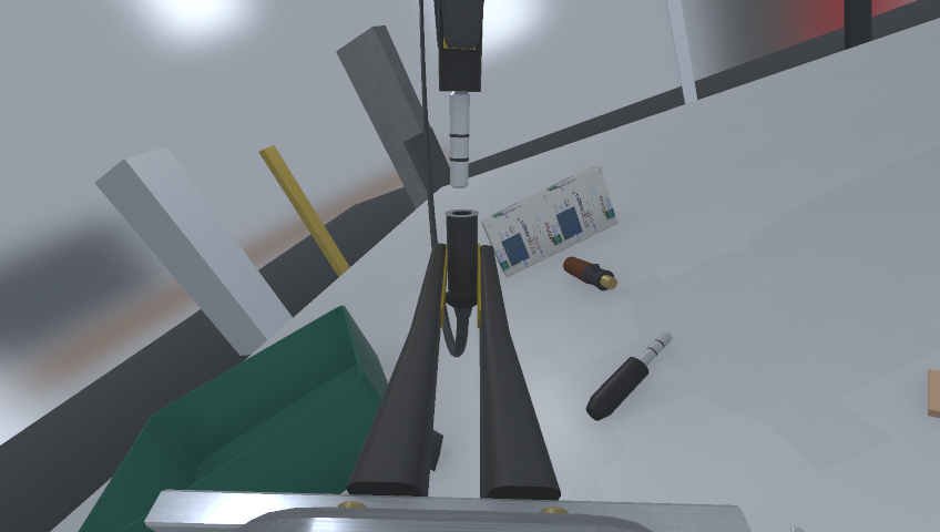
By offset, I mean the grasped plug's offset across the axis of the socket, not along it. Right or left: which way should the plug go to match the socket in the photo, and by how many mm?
Right, 0.9 mm
